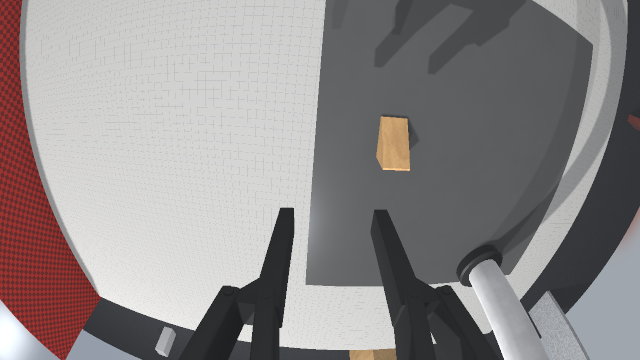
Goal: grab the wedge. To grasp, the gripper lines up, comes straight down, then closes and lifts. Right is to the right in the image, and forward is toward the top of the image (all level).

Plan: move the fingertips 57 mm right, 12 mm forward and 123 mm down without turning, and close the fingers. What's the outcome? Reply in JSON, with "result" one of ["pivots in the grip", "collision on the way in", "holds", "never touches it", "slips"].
{"result": "collision on the way in"}
